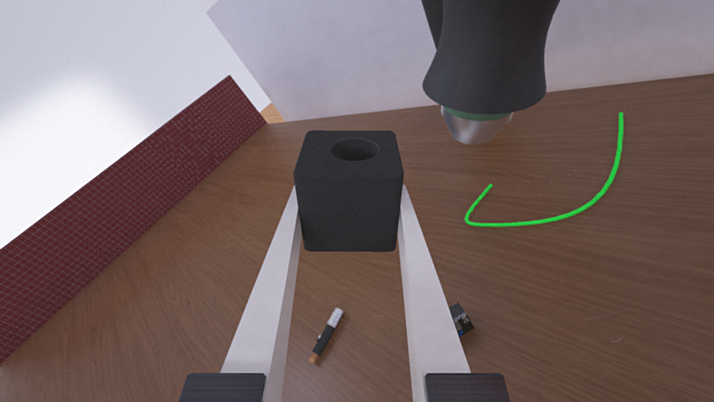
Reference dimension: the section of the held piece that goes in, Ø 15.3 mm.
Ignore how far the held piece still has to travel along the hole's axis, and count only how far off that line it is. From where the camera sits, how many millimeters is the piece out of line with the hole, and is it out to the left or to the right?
32 mm, to the right
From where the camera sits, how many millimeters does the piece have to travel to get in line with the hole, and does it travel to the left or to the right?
32 mm, to the left
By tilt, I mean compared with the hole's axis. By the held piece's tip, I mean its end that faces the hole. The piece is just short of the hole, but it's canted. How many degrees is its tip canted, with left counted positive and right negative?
-4.0°
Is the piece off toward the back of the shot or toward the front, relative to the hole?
Toward the front
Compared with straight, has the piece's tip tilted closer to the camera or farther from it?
Farther from the camera.
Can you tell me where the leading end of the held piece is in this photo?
(471, 132)
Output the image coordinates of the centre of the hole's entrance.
(354, 148)
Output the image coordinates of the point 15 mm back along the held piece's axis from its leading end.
(484, 70)
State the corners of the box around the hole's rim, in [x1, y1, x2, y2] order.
[331, 138, 378, 159]
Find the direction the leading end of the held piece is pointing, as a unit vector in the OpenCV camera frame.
[0.10, 0.69, 0.72]
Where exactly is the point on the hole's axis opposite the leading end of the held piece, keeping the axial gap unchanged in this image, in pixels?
(354, 95)
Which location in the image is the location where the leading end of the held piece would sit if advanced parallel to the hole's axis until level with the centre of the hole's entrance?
(456, 194)
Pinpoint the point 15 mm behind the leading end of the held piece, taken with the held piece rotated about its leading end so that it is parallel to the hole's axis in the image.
(487, 66)
